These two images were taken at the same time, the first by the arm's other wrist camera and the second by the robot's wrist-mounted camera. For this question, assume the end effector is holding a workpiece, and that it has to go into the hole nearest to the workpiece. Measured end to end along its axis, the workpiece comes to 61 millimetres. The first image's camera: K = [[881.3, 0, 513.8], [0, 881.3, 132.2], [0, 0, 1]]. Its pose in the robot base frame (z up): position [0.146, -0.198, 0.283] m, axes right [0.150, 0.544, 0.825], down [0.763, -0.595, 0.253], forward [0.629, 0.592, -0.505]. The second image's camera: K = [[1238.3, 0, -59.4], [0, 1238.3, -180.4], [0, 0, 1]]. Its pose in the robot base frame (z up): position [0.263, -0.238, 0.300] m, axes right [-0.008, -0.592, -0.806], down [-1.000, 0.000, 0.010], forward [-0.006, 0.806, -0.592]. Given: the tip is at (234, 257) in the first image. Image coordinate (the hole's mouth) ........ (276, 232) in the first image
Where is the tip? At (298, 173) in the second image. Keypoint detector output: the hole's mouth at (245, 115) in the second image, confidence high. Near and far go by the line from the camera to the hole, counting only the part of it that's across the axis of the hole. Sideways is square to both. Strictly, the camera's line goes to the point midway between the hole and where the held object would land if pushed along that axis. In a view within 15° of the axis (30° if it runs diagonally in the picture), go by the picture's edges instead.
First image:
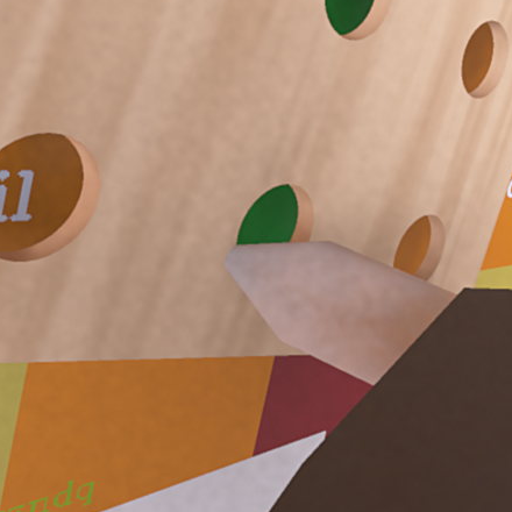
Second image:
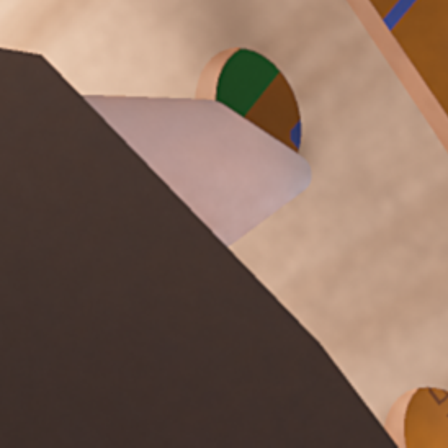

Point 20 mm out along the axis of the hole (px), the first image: (382, 279)
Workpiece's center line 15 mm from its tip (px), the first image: (326, 299)
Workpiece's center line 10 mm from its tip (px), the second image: (224, 173)
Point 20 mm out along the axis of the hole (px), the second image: (109, 146)
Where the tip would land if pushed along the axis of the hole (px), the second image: (310, 169)
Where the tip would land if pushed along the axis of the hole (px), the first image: (224, 252)
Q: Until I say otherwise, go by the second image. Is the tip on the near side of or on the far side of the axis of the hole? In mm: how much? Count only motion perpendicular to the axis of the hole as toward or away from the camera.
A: 6.1 mm to the near side
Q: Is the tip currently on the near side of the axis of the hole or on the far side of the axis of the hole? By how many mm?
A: 6.1 mm to the near side
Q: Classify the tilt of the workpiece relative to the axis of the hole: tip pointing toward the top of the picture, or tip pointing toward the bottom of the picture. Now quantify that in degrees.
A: 10.2° down
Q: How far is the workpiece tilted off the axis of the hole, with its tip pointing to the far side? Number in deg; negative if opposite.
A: -2.0
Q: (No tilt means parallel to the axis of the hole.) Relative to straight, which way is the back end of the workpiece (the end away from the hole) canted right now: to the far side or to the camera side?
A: Far side
